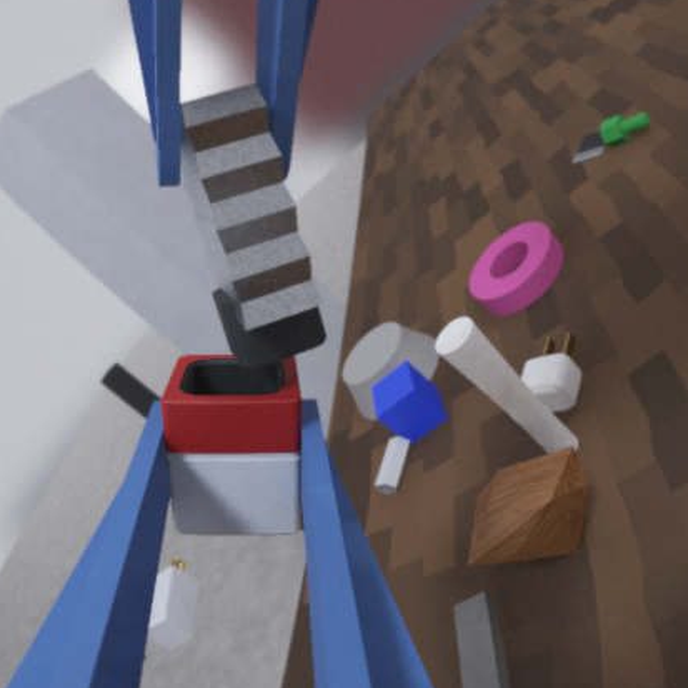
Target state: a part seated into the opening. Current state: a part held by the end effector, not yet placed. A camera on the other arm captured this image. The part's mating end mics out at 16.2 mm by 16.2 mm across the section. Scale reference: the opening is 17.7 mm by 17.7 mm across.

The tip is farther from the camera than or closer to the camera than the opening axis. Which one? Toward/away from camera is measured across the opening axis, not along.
Closer
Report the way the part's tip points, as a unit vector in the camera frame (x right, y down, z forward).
[0.28, 0.96, 0.08]
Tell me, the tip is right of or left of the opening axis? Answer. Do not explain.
Right
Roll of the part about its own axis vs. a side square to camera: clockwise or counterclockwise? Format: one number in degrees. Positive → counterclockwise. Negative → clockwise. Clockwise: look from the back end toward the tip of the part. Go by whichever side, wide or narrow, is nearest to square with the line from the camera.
9
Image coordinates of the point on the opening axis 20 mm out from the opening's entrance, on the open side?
(229, 273)
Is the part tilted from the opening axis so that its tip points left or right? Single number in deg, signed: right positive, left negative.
15
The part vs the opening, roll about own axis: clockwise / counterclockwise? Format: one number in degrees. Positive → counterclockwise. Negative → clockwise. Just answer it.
13
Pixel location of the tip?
(277, 347)
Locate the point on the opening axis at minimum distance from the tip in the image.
(232, 342)
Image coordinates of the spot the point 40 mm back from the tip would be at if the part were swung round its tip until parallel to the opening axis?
(272, 124)
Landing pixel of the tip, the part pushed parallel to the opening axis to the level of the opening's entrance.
(278, 380)
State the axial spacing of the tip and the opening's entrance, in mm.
6.6 mm
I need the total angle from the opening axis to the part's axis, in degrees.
15 deg
